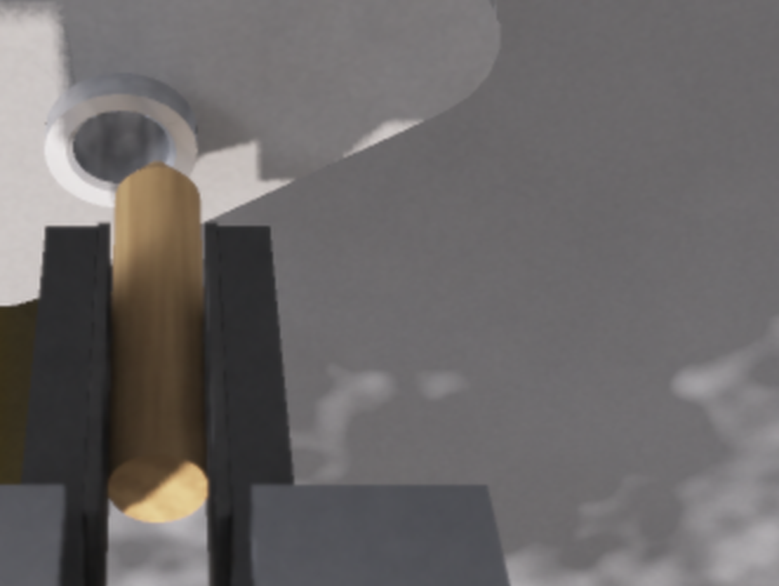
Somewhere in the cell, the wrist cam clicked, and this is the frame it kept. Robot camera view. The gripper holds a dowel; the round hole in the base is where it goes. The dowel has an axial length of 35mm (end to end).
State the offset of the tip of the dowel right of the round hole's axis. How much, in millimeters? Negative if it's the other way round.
+3
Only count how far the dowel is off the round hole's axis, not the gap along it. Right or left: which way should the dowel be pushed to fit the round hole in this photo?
It should be pushed to the left.
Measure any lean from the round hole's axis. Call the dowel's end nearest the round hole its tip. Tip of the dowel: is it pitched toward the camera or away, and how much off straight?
Away, 3°
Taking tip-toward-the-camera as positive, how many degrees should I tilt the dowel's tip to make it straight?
3 degrees
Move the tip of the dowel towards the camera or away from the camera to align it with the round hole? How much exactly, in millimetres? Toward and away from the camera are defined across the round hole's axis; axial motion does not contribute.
0 mm
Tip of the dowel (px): (157, 167)
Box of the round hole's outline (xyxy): [72, 115, 169, 187]
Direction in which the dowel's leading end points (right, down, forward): [0.00, -0.62, 0.78]
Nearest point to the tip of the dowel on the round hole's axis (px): (120, 167)
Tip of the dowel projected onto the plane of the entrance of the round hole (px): (157, 152)
